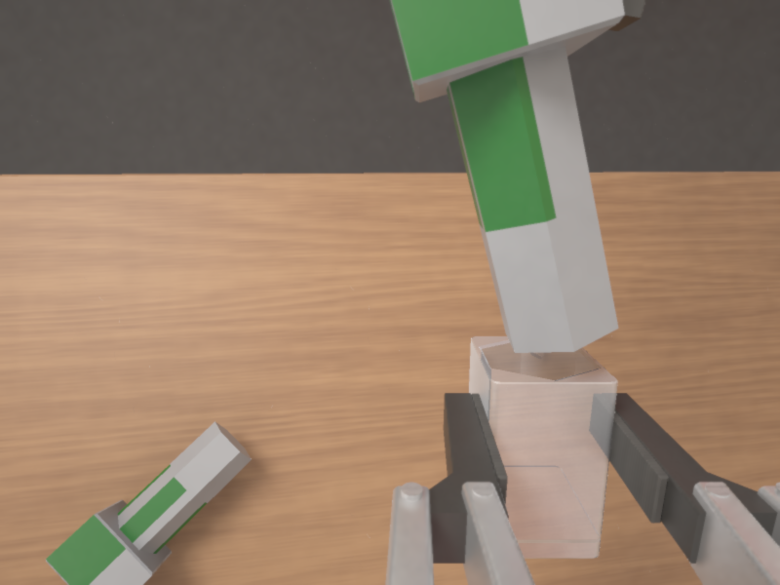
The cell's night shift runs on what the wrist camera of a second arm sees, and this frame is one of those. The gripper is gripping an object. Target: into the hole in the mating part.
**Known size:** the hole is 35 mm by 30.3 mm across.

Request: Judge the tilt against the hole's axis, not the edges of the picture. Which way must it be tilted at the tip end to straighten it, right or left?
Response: left
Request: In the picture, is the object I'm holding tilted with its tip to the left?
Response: No
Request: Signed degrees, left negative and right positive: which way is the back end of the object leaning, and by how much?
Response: -15°
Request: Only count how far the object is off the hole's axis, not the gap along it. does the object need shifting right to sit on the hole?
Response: no
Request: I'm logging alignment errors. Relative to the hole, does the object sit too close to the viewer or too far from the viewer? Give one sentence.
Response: It sits too close to the viewer.
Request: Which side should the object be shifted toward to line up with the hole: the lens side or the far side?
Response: the far side
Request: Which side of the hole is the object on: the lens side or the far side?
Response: the lens side
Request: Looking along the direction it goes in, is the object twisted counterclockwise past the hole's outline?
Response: No.
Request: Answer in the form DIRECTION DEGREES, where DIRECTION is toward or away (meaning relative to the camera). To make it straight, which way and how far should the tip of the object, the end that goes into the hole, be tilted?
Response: toward 5
